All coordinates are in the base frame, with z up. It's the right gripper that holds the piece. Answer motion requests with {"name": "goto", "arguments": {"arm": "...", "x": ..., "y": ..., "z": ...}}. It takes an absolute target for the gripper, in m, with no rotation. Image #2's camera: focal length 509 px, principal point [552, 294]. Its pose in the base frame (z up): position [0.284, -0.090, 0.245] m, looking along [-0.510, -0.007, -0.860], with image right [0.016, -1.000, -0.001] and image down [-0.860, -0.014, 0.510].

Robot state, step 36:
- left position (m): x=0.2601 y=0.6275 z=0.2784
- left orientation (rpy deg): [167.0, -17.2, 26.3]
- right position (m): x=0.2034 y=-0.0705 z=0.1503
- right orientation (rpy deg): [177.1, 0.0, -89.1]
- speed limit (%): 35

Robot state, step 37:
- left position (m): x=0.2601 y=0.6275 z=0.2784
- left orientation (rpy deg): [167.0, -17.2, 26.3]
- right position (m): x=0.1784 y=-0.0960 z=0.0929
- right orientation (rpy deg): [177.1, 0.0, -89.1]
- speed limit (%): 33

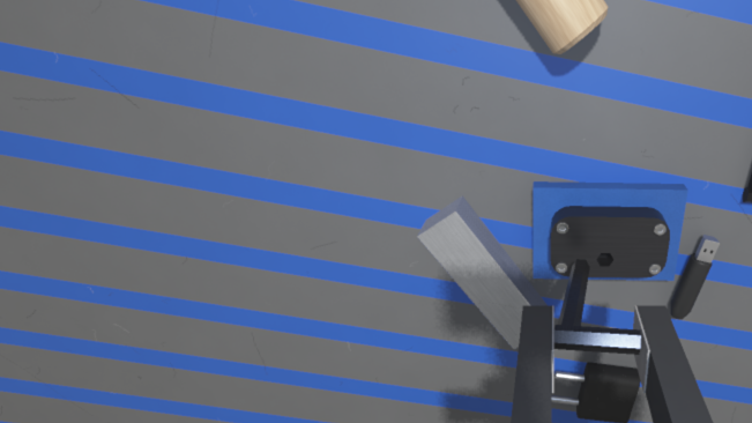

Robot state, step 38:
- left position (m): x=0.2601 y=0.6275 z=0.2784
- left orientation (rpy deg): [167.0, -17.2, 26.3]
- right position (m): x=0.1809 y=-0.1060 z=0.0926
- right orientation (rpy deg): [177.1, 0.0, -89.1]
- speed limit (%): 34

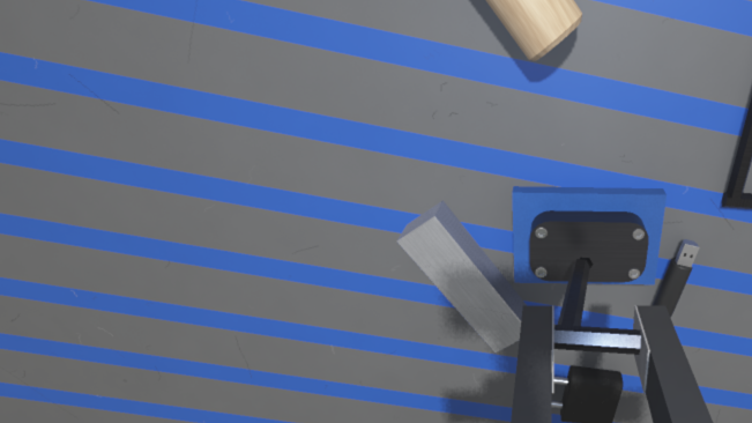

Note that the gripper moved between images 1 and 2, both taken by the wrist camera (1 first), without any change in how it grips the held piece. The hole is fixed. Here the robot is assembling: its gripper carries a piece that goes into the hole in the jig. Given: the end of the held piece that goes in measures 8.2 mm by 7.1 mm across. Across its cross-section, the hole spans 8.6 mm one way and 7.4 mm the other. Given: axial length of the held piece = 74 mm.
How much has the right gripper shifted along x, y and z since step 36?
x=-0.0225 y=-0.0355 z=-0.0577

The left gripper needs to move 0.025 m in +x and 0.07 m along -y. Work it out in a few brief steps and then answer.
Now at x=0.2601 y=0.6275 z=0.2784
Move by x=0.0250 y=-0.0700 z=0.0000
x: 0.2601 + 0.0250 = 0.2851
y: 0.6275 - 0.0700 = 0.5575
z: 0.2784 + 0.0000 = 0.2784
Answer: {"name": "goto", "arguments": {"arm": "left", "x": 0.2851, "y": 0.5575, "z": 0.2784}}

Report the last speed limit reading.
34%

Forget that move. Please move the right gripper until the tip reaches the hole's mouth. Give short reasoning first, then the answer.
Now at x=0.1809 y=-0.1060 z=0.0926
Move by x=-0.0060 y=-0.0026 z=-0.0136
x: 0.1809 - 0.0060 = 0.1749
y: -0.1060 - 0.0026 = -0.1086
z: 0.0926 - 0.0136 = 0.0790
Answer: {"name": "goto", "arguments": {"arm": "right", "x": 0.1749, "y": -0.1086, "z": 0.0790}}
